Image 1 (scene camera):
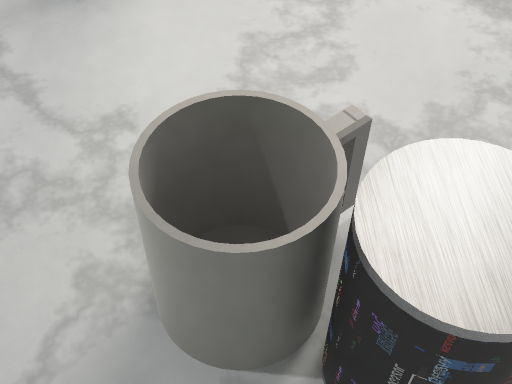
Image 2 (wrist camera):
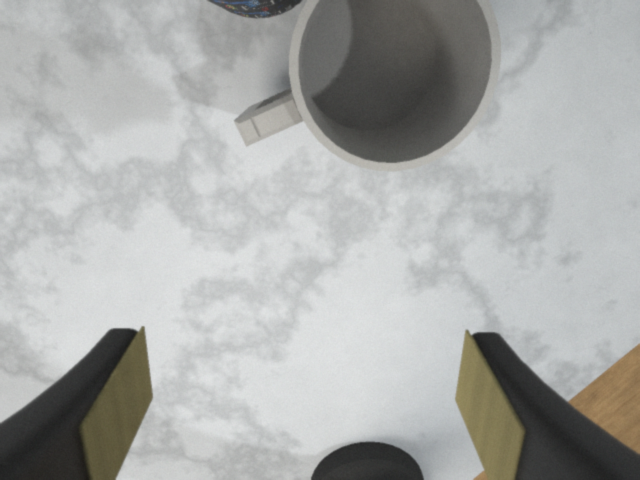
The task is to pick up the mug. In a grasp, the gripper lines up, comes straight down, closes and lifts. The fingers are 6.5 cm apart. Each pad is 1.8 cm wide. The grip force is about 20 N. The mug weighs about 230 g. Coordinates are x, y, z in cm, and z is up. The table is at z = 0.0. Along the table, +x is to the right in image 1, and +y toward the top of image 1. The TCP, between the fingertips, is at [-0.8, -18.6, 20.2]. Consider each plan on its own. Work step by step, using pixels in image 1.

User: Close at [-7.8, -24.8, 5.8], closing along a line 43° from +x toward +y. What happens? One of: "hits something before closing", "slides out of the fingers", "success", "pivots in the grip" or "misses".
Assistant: Open fingertips: [42, 260] and [173, 175]
Their height above the table: 5.8 cm
Way in: a finger hits the mug at [161, 114].
Answer: hits something before closing

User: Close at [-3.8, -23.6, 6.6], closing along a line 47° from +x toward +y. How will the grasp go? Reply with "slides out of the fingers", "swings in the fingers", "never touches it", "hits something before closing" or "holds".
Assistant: Open fingertips: [148, 228] and [260, 140]
Their height above the table: 6.6 cm
Way in: a finger hits the mug at [140, 185].
Answer: hits something before closing

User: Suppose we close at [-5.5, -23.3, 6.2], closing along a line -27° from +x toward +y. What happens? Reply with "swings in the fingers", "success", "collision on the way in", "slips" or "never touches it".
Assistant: Open fingertips: [105, 156] and [236, 211]
Their height above the table: 6.2 cm
Way in: clear.
The fingers overlap it by 3.1 cm from their tips.
Width at the pads: 0.4 cm
Once gripped, the pads press on it about 10° from head-on.
Weight: about 230 g
Center of mass: [250, 237], 4.1 cm horizontally from the middle of where it's gripped
The pads can hold that.
Answer: success
